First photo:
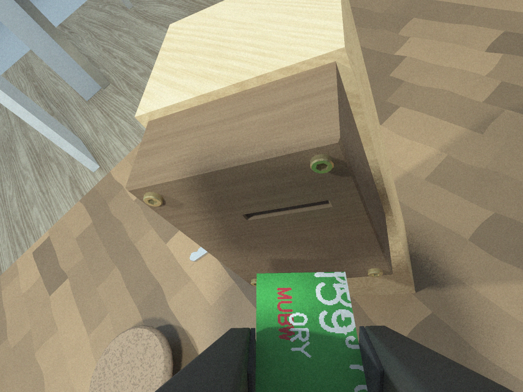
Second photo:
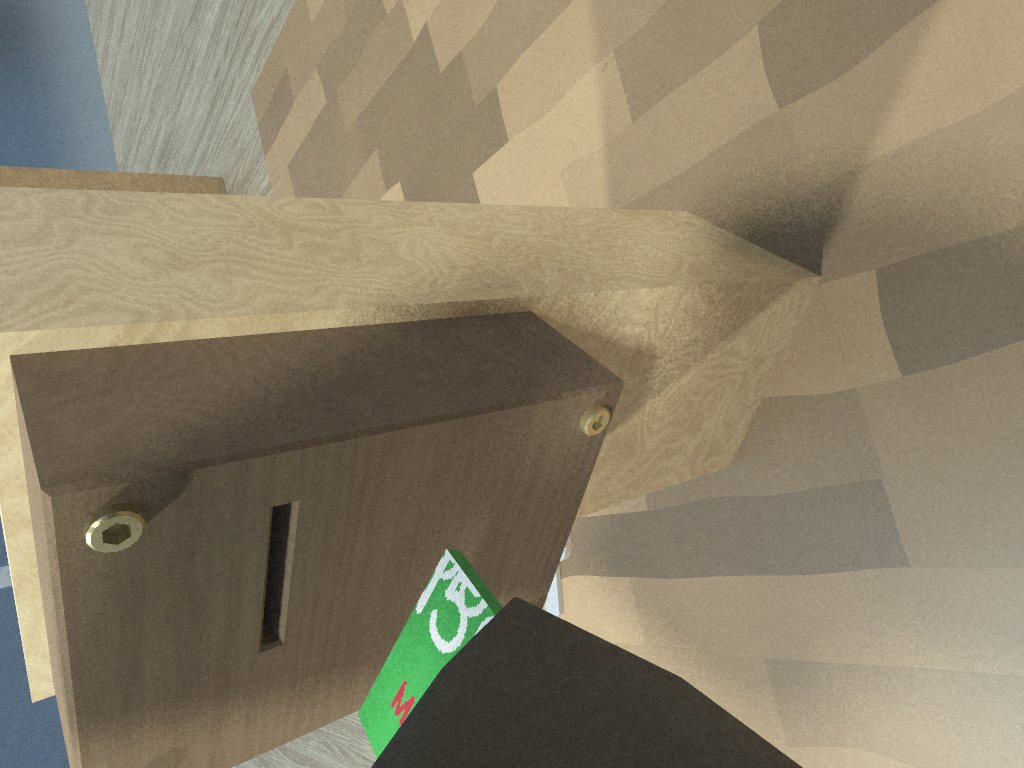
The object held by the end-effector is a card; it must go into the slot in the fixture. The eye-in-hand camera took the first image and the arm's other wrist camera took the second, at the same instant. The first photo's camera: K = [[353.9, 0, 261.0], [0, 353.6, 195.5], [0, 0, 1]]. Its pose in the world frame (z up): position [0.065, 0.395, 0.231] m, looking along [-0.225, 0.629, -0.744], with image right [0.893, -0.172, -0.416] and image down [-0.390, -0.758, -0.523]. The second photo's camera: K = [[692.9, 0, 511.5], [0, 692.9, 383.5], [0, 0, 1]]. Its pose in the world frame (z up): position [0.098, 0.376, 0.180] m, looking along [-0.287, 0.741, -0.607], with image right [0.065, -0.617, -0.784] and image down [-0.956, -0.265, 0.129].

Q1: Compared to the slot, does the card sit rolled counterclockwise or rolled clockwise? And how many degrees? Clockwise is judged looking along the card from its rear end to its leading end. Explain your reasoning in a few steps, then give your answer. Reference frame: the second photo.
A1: Across its leading end, its midline runs from [364, 712] to [452, 548]
Matched to the slot, that would run from [398, 706] to [417, 550]
So it's rolled about 22° clockwise
Answer: clockwise, 22°
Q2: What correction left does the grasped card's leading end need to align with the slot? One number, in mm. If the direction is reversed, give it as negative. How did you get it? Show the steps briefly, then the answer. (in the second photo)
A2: Leading end at [407, 632], slot at [277, 581]
Gap along the axis ≈ 14.3 mm
Pushed straight in, it lands at [356, 552]
Its miss has a component of 82.3 px right
Scale that way ≈ 8.28 px/mm
Offset = 82.3 / 8.28 = 9.9 mm
Answer: 9.9
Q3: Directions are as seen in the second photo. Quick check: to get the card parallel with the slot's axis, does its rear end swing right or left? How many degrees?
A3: right, 3°
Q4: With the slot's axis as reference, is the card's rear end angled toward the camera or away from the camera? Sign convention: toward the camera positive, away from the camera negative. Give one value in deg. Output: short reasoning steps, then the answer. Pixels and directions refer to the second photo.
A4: Leading end at [407, 632]
10 mm back along its center line: [442, 694]
If it were straight, that would be at [450, 699]
The difference has a component of 7.4 px toward the camera
At about 4.04 px/mm, that's 7.4 / 4.04 = 1.8 mm
Its rear end leans asin(1.8 / 10) = 10° that way, so its leading end points away from the camera
Answer: 10
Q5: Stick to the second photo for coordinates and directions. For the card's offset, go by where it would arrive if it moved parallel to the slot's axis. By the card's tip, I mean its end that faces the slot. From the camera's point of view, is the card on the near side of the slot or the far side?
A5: The far side.
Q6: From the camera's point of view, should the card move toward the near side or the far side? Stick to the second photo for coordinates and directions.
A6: Toward the near side.
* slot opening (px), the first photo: [285, 211]
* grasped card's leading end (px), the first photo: [300, 274]
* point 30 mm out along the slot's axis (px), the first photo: [280, 323]
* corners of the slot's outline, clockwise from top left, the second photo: [274, 509], [295, 504], [280, 643], [262, 649]
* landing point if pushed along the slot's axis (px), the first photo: [301, 228]
